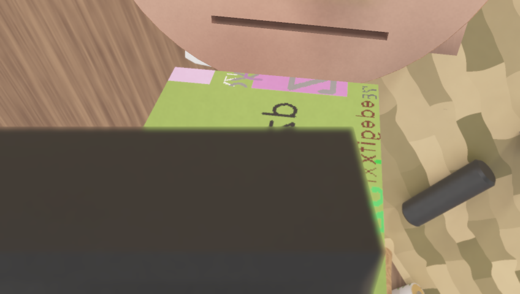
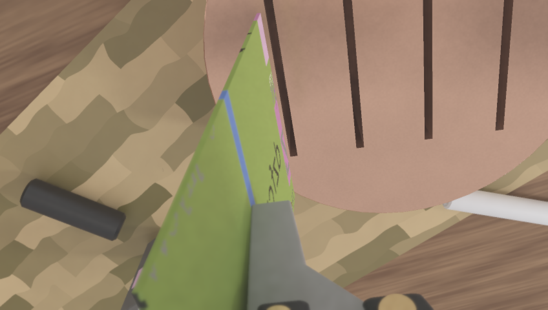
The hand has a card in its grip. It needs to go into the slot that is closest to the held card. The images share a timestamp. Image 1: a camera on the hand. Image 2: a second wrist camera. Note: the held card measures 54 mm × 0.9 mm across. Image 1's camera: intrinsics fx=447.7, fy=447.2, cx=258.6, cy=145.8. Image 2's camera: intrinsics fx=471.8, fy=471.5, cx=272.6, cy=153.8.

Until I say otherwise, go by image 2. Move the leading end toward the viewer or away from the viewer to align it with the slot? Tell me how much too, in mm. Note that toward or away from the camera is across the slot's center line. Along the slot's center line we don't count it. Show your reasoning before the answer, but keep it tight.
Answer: Image 2: leading end at [277, 114], slot at [281, 81]
Image 1: leading end at [273, 76], slot at [297, 27]
Let g be the gap along the axis, d the offset away from image 2's camera, and s the offset to the right in image 2
s ≈ -0.5 mm
In image 2 it looks 8.5 mm out along the axis: 0.35 g + 0.94 d = 8.5
In image 1 it looks 13.7 mm out along the axis: 0.44 g - 0.9 s = 13.7
Solving: g = 30.1 mm, d = -2.2 mm
Final answer: away, 2.2 mm

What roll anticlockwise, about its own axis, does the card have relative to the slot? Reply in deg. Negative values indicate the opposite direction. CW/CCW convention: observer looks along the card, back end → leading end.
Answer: 0

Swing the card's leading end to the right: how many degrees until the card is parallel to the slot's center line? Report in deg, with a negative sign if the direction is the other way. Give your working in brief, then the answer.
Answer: Leading end at [277, 114]
50 mm back along its center line: [254, 242]
If it were straight, that would be at [270, 233]
The difference has a component of 15.5 px to the left
At about 5.74 px/mm, that's 15.5 / 5.74 = 2.7 mm
Its back end leans asin(2.7 / 50) = 3° that way, so its leading end points to the right
Final answer: -3

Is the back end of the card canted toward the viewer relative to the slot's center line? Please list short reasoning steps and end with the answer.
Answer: If it were straight, the card would be seen about 24° from end-on
It's seen about 27° from end-on
Its back end leans 27 - 24 = 3° away from the viewer, so its leading end points toward the viewer
Final answer: no
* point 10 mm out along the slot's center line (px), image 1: [292, 42]
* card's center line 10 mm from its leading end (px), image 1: [268, 99]
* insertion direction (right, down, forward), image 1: [0.20, -0.64, 0.75]
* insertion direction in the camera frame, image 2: [0.04, -0.49, 0.87]
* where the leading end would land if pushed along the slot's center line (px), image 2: [280, 75]
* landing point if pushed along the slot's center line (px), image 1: [290, 27]

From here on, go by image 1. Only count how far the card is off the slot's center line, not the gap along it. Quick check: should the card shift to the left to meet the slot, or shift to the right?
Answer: It should shift to the right.

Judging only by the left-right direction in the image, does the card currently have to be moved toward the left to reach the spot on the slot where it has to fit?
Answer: No

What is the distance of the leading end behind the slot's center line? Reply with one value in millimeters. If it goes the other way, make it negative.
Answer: 0.5

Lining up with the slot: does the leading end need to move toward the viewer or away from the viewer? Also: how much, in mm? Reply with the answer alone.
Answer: toward, 0.5 mm
